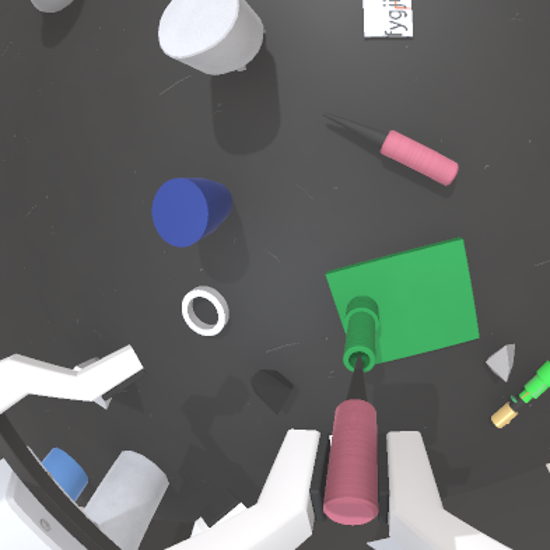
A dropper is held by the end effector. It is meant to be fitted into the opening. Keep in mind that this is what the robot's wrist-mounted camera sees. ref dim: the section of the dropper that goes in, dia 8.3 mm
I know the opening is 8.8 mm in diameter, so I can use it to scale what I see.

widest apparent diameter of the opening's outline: 22 px
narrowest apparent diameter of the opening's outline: 18 px
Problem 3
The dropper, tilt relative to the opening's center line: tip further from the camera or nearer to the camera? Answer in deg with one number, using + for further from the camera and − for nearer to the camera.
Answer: 0
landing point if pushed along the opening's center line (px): (359, 353)
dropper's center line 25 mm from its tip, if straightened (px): (356, 398)
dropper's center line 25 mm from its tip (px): (356, 398)
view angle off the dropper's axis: 33°
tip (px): (359, 357)
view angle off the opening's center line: 33°
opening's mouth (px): (359, 360)
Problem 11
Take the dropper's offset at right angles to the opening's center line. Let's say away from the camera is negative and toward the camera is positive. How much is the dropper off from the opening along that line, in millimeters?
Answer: +3 mm
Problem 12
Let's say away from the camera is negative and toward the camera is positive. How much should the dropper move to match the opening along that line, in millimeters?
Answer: -3 mm
